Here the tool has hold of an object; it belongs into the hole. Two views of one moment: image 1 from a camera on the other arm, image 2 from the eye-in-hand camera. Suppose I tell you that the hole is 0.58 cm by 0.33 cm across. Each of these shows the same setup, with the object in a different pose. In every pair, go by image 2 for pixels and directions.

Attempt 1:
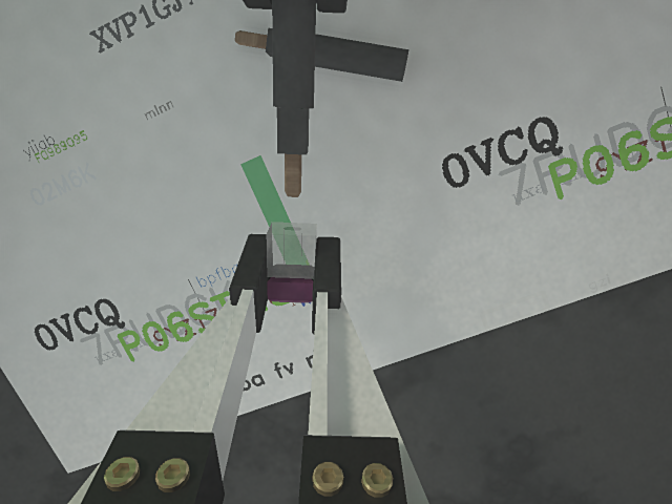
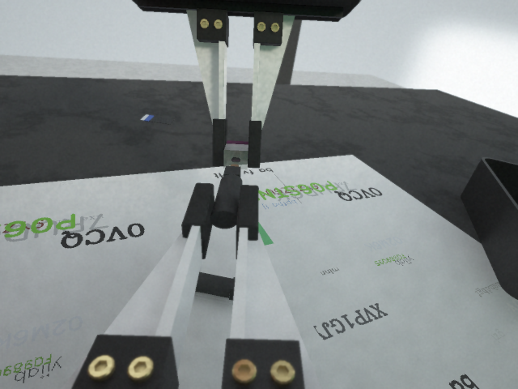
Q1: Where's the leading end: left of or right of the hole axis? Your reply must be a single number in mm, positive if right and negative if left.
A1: 0.0
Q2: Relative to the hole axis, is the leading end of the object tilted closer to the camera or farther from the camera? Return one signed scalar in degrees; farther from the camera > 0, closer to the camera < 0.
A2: 0.0
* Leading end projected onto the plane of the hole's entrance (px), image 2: (235, 159)
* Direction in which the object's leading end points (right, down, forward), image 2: [0.00, -0.41, 0.91]

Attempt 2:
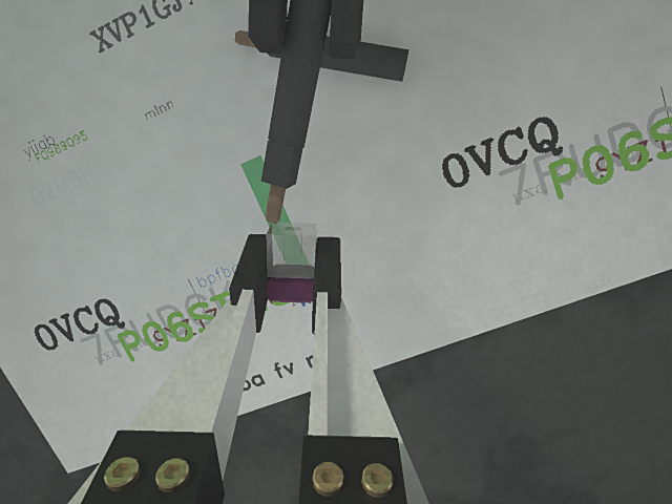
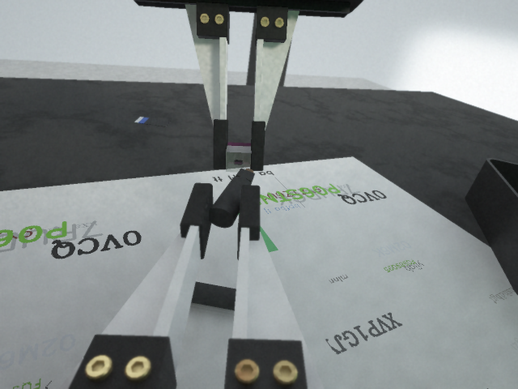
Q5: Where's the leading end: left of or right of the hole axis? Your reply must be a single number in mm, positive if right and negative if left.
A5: 7.3
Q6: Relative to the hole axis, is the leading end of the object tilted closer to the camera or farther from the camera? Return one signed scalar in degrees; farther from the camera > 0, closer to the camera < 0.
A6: 2.0
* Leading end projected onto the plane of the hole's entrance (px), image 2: (250, 170)
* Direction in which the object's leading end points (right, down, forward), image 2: [0.15, -0.36, 0.92]

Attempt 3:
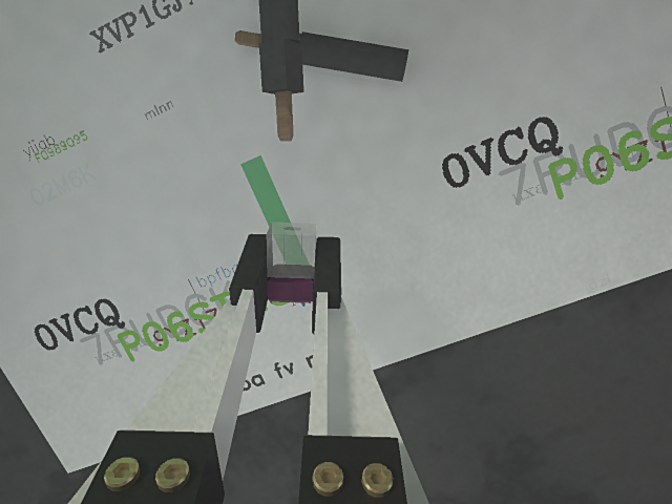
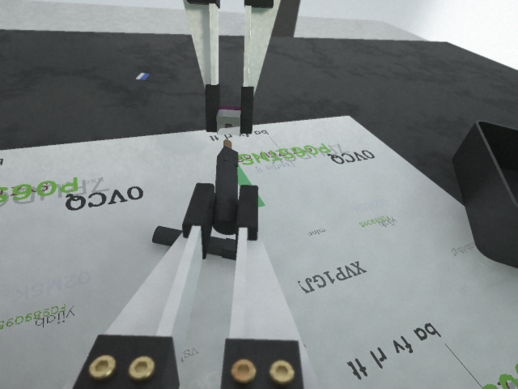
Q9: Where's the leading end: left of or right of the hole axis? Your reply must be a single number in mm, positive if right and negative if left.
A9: 1.7
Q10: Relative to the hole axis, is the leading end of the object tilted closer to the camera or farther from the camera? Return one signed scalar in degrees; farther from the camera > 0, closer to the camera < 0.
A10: -7.8
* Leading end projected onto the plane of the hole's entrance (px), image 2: (231, 124)
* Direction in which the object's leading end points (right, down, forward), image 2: [-0.06, -0.66, 0.75]

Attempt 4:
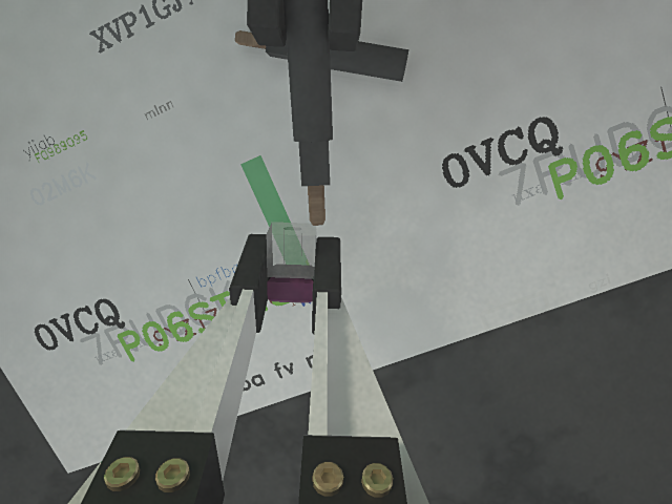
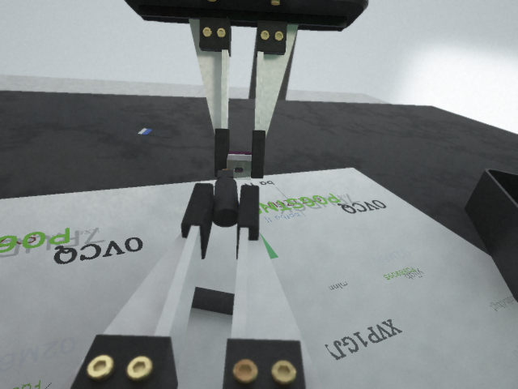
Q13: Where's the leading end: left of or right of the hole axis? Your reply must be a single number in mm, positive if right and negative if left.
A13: -7.8
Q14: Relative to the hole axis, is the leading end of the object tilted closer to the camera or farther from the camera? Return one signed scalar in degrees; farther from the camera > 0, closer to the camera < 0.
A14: 1.1
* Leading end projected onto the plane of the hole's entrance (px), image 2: (225, 169)
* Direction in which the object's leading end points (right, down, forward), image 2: [-0.10, -0.36, 0.93]
